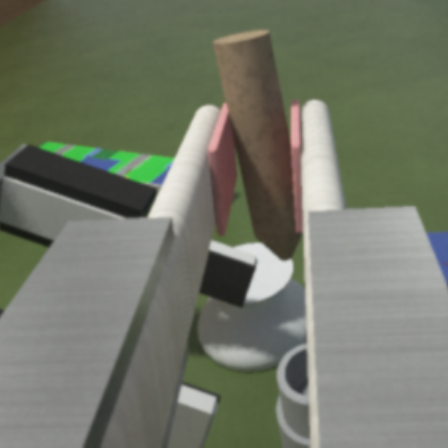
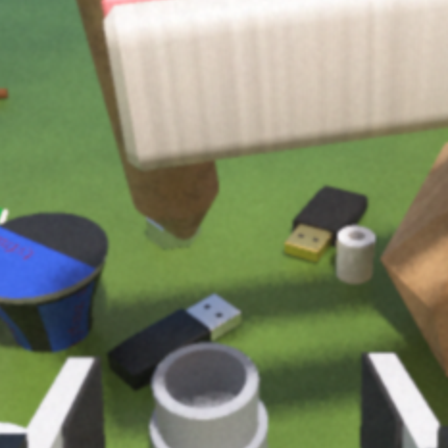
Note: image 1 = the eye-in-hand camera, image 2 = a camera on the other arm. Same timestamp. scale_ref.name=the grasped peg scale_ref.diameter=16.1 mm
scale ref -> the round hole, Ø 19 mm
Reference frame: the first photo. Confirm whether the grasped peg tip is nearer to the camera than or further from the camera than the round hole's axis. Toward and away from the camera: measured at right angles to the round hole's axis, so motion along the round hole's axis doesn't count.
further
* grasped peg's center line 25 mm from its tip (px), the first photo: (270, 181)

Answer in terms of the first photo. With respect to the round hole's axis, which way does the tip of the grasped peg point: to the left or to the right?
right

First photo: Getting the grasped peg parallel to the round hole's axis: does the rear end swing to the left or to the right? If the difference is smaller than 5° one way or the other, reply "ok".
ok
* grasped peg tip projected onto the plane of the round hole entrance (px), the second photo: (199, 390)
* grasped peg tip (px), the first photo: (286, 257)
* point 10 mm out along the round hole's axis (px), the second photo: (202, 345)
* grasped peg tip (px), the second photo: (185, 233)
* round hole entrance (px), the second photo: (205, 377)
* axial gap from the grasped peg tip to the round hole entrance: 42.7 mm
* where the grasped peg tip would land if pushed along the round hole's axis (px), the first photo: (302, 366)
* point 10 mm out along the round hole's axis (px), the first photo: (310, 346)

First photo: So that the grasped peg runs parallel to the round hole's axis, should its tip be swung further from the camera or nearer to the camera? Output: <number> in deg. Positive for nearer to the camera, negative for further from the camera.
-7

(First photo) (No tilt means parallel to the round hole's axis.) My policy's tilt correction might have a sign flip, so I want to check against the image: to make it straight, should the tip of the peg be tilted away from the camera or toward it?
The tip should be tilted away from the camera.
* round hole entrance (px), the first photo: (313, 370)

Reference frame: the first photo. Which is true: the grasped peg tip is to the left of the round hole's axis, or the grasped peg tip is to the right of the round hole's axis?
left

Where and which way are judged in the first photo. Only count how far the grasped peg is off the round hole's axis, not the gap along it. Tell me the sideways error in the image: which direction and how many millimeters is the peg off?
Left, 3.5 mm
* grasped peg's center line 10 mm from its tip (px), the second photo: (175, 190)
